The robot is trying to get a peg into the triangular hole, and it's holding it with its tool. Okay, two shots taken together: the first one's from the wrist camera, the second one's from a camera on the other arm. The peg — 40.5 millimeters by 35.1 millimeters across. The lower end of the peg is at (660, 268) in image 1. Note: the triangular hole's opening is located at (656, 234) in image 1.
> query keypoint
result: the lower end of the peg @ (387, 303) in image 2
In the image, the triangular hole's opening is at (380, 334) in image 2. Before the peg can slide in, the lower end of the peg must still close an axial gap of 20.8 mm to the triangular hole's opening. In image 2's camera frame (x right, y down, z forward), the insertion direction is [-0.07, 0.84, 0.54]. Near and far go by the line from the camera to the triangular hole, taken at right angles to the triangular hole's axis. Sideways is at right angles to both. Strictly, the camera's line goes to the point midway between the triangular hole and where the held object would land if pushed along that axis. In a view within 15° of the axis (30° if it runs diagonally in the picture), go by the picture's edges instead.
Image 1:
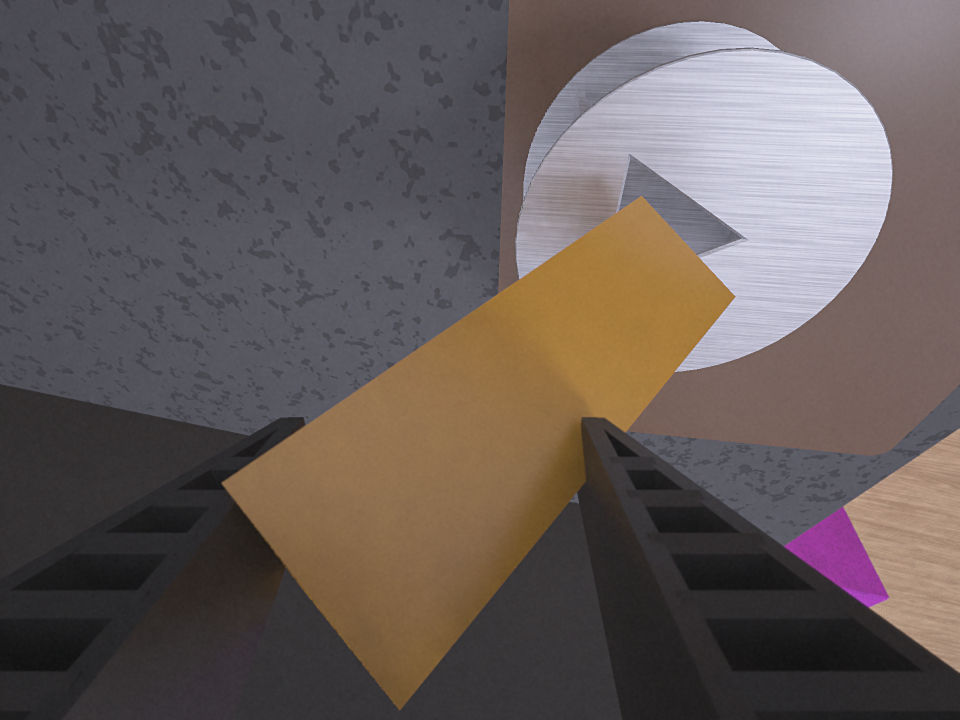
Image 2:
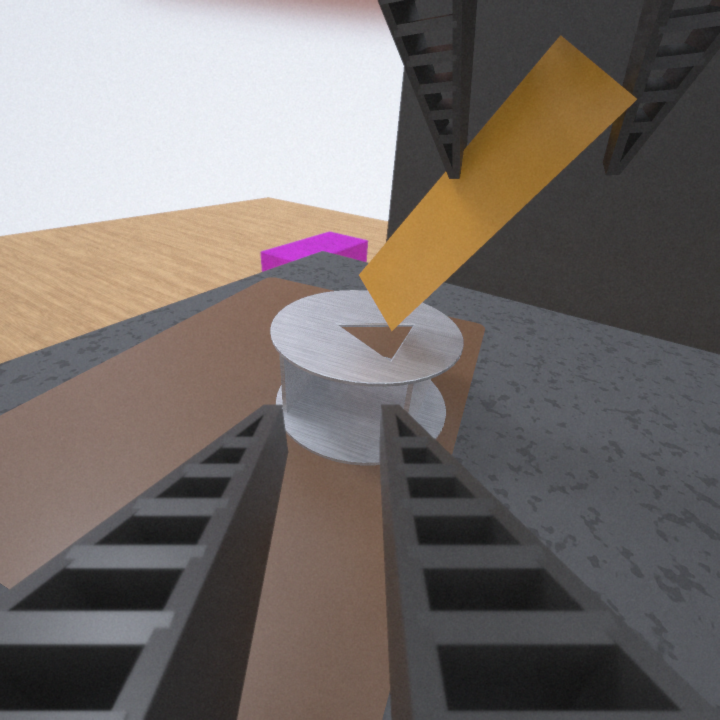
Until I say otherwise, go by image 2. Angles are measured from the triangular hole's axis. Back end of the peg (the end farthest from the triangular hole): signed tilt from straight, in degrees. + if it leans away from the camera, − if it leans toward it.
-10°
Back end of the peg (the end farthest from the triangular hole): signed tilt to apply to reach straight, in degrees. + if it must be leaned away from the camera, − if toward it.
10°
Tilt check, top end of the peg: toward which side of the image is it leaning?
Right
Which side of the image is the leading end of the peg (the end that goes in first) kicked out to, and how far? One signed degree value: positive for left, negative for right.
33°
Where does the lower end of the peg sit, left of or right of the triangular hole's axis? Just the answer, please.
Right
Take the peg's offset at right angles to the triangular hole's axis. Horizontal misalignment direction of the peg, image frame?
right
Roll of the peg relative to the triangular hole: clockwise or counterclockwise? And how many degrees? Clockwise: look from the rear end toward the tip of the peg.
0°
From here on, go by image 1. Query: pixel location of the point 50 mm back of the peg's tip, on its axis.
(572, 348)
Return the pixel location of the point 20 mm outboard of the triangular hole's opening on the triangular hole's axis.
(666, 264)
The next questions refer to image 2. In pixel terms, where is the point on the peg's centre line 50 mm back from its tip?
(450, 238)
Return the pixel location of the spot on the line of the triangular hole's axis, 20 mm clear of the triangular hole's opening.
(384, 304)
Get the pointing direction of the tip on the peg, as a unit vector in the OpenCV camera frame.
[-0.59, 0.56, 0.59]
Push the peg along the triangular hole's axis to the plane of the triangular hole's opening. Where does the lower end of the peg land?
(384, 334)
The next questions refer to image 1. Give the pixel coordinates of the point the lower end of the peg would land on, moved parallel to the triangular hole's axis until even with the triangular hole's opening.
(650, 237)
